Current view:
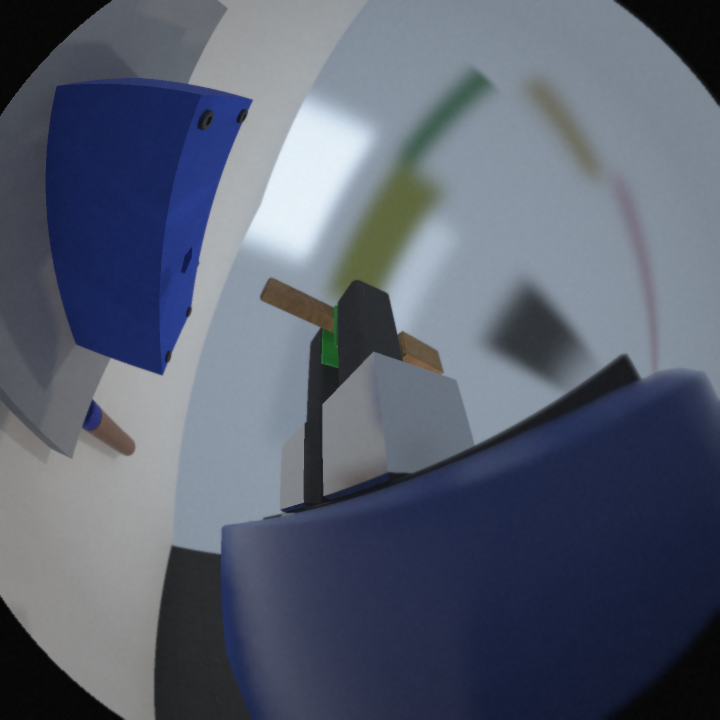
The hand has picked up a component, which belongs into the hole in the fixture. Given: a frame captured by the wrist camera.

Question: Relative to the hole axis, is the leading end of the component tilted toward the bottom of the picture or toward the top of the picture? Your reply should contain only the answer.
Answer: up
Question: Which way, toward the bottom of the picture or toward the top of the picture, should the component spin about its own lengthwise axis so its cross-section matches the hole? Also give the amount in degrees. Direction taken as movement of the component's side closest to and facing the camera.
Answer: up, 2 deg
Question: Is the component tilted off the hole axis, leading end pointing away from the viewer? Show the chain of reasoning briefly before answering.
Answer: Leading end at x=263, y=288
50 mm back along its center line: x=380, y=343
If it were straight, that would be at x=387, y=334
The difference has a component of 2.2 px away from the viewer
At about 1.24 px/mm, that's 2.2 / 1.24 = 1.8 mm
Its rear end leans asin(1.8 / 50) = 2° that way, so its leading end points toward the viewer
Answer: no
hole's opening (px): x=186, y=261
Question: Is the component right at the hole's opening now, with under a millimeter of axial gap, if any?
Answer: no
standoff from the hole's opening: 28.8 mm
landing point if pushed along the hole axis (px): x=185, y=262
